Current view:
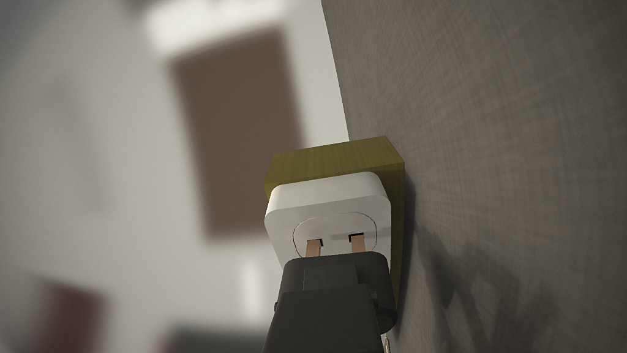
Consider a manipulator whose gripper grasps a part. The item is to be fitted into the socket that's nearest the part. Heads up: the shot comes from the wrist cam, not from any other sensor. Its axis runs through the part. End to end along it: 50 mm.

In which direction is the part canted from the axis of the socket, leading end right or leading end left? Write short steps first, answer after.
Leading end at (335, 240)
10 mm back along its center line: (335, 254)
If it were straight, that would be at (337, 254)
The difference has a component of 1.3 px left
At about 2.11 px/mm, that's 1.3 / 2.11 = 0.6 mm
Its rear end leans asin(0.6 / 10) = 3° that way, so its leading end points right
Answer: Right
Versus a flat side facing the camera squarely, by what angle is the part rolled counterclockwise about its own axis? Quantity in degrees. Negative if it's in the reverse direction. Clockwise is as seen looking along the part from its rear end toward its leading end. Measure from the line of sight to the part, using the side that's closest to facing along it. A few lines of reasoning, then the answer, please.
Across its leading end, its midline runs from (308, 242) to (363, 237)
Square to the camera, that would run from (307, 240) to (363, 239)
So it's rolled about 7° counterclockwise
Answer: 7
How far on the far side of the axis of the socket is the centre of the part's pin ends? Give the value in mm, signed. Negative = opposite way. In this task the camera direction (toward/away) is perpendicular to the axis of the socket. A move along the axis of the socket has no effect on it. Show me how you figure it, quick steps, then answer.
Leading end at (335, 240), socket at (335, 240)
Gap along the axis ≈ 4.0 mm
Pushed straight in, it lands at (335, 234)
Its miss has a component of 5.8 px towards the camera
Scale that way ≈ 1.39 px/mm
Offset = 5.8 / 1.39 = 4.2 mm
Answer: -4.2
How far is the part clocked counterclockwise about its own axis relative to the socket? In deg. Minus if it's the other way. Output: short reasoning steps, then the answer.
Across its leading end, its midline runs from (308, 242) to (363, 237)
Matched to the socket, that would run from (308, 242) to (363, 237)
So it's rolled about 0°
Answer: 0
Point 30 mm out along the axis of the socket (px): (339, 286)
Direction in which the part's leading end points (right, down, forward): [0.06, -0.47, 0.88]
